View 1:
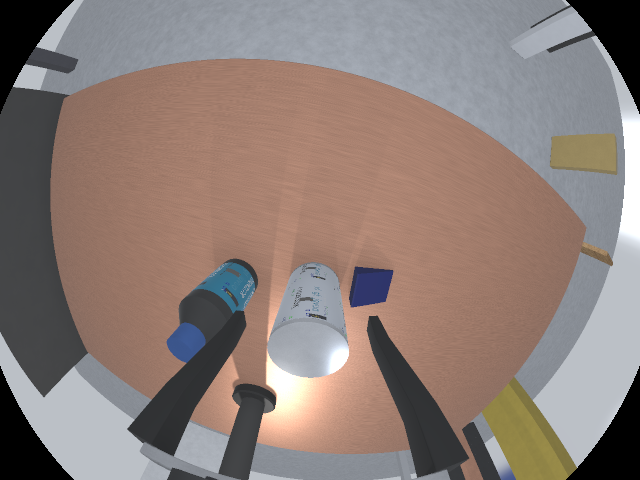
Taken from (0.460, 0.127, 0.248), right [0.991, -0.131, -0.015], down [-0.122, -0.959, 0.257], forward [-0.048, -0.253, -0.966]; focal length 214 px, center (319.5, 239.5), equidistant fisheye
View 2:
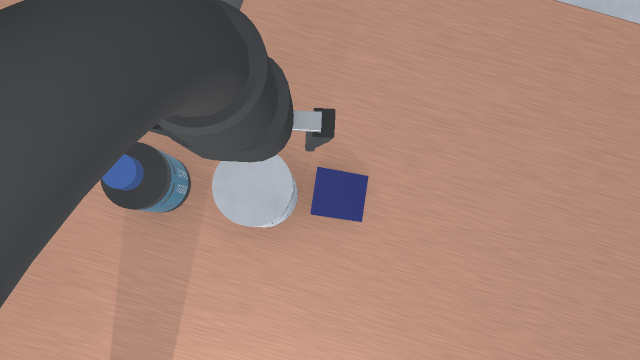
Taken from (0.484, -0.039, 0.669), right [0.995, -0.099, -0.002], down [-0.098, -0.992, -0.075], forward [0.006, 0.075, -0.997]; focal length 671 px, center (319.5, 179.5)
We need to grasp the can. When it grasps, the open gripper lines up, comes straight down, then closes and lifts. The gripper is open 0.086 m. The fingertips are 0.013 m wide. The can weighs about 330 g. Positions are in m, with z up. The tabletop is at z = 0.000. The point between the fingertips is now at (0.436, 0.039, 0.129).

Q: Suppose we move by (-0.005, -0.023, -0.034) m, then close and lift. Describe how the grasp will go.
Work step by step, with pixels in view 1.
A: Open fingertips: (259, 318) and (356, 321)
Their height above the table: 0.094 m
Way in: clear.
The fingers overlap it by 0.028 m from their tips.
Width at the pads: 0.063 m
Once gripped, the pads press on it about 10° from head-on.
Weight: about 330 g
Center of mass: (311, 312), 0.013 m horizontally from the middle of where it's gripped
The pads can hold that.
Answer: It's held firmly, and lifts cleanly.

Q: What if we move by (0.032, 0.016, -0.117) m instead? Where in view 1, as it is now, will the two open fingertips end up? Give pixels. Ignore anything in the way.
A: (301, 245) and (375, 247)

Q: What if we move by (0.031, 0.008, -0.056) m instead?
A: (295, 273) and (389, 274)

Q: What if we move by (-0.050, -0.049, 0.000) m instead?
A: (213, 361) and (308, 374)

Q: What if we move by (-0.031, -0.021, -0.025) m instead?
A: (229, 321) and (326, 329)

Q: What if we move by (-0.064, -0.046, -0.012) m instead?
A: (204, 349) and (292, 362)

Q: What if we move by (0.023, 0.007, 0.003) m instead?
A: (272, 312) and (401, 312)

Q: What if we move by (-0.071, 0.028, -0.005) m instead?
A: (164, 285) and (260, 296)

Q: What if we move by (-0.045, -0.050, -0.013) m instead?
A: (222, 354) and (314, 364)
